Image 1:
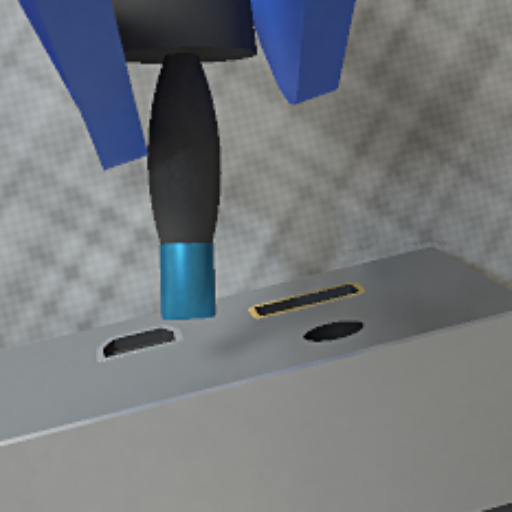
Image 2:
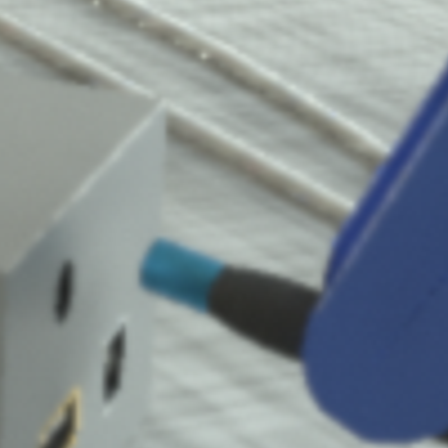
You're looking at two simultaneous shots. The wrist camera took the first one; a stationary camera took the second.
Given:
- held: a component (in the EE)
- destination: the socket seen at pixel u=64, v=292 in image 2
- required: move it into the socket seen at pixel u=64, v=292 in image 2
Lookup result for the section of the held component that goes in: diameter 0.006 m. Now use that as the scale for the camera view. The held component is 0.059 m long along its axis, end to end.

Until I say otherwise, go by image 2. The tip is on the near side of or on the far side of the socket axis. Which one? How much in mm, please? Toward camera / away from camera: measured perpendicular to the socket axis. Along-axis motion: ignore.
far side, 15 mm
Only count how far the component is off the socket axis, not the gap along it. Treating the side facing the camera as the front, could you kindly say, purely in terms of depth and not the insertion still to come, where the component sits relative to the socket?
Behind it
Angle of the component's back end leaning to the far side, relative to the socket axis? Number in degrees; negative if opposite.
-7
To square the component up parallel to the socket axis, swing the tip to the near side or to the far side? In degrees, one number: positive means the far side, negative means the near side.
-7
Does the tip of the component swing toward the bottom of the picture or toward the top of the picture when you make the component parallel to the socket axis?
down
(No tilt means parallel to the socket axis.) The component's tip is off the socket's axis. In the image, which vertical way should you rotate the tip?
Down
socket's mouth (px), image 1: (333, 331)
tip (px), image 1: (188, 317)
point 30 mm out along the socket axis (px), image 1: (280, 63)
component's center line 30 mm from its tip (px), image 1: (181, 44)
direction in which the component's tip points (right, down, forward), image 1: [0.04, 0.99, -0.14]
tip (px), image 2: (151, 262)
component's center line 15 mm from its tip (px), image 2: (278, 314)
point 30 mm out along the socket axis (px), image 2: (354, 338)
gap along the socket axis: 5 mm
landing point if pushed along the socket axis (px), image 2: (105, 255)
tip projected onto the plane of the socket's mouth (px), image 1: (197, 362)
